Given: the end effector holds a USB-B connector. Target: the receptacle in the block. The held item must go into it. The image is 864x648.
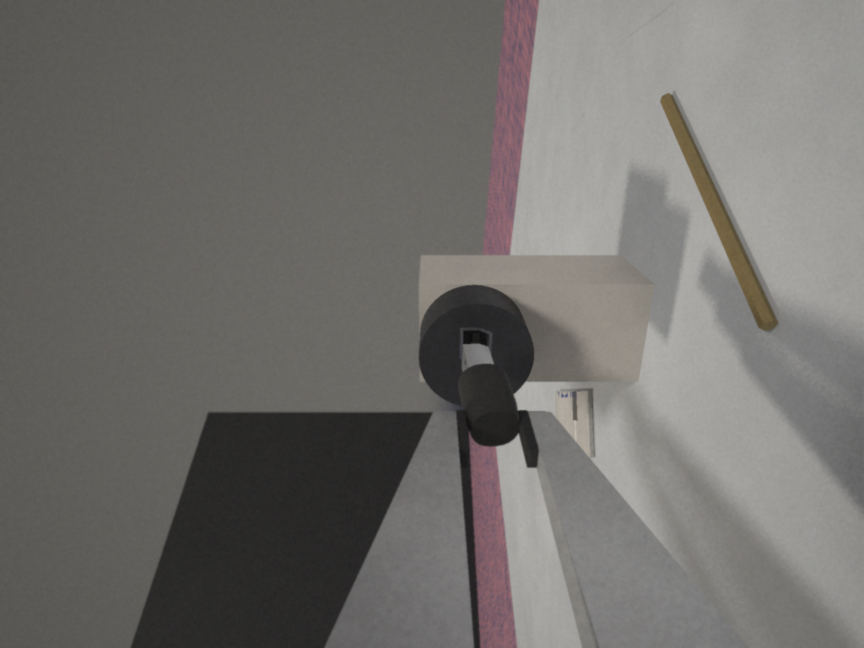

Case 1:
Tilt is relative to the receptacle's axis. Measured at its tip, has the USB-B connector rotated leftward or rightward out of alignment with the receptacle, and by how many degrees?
Leftward, 4°
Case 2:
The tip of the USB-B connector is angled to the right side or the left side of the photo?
It is angled to the left side.
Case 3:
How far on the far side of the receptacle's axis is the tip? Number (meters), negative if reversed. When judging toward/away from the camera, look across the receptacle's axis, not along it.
-0.002
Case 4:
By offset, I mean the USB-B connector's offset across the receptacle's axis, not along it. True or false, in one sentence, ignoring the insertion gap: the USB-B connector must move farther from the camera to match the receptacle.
True, it must move farther from the camera.
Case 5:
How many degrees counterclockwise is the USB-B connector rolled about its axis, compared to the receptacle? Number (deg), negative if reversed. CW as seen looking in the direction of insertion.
0
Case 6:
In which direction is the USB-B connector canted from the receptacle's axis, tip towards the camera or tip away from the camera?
towards
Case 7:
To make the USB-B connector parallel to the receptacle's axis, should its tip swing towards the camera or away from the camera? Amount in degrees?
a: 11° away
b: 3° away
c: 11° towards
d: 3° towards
a
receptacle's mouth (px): (476, 343)
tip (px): (474, 354)
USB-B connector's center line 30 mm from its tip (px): (495, 429)
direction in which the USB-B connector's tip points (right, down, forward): [-0.10, -0.54, 0.84]
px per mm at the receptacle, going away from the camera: 3.0
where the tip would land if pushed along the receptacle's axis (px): (472, 338)
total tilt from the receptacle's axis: 11°
